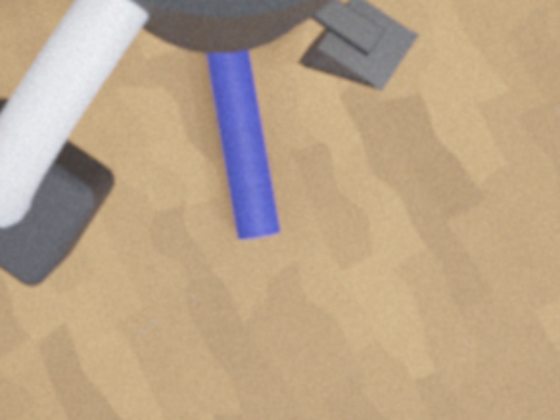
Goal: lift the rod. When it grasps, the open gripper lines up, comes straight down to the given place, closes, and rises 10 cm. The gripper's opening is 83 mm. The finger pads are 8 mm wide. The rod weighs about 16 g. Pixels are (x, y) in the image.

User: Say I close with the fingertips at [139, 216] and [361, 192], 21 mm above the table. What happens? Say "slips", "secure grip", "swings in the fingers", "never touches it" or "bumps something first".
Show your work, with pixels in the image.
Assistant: Way in: clear.
Between the pads: nothing. They close 4 mm short of it.
Answer: never touches it
